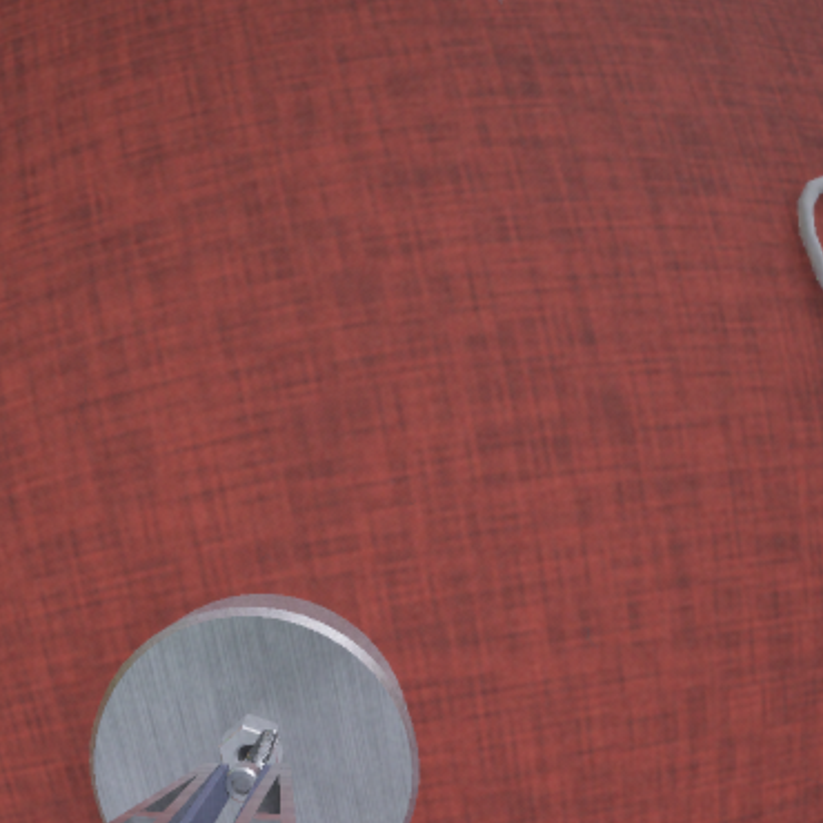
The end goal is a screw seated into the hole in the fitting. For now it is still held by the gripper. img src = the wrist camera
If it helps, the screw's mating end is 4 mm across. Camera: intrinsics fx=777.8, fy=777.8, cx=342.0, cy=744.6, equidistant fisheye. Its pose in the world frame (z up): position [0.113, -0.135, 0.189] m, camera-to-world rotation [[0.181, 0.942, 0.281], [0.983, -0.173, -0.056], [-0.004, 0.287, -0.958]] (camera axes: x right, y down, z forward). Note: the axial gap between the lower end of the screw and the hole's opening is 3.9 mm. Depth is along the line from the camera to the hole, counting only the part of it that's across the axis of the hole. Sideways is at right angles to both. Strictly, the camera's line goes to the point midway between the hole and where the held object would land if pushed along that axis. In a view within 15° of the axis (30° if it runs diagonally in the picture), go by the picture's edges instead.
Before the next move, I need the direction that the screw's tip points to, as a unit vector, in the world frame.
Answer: [-0.01, 0.09, -1.00]
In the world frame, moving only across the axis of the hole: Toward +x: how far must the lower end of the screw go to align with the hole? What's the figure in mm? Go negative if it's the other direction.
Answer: 4.1
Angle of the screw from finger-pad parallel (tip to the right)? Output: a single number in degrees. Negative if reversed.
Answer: 0
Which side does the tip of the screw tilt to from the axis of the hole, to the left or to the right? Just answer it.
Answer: Right
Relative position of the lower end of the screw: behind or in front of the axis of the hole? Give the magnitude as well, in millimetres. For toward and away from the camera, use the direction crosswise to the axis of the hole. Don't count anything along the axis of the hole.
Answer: In front, 6.4 mm
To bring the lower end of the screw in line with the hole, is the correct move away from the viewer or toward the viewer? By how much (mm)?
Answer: Away, 6.4 mm
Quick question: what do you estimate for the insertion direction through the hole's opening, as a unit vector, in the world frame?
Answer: [0.00, 0.00, -1.00]
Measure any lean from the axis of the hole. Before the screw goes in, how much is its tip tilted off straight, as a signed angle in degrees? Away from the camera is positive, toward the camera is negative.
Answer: -3°
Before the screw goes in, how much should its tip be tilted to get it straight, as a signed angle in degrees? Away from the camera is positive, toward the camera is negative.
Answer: +3°
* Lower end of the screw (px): [269, 738]
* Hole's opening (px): [248, 756]
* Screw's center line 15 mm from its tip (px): [254, 763]
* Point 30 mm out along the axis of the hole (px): [227, 811]
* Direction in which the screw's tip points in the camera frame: [0.09, -0.31, 0.95]
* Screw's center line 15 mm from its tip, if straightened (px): [261, 761]
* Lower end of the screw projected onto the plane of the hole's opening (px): [271, 732]
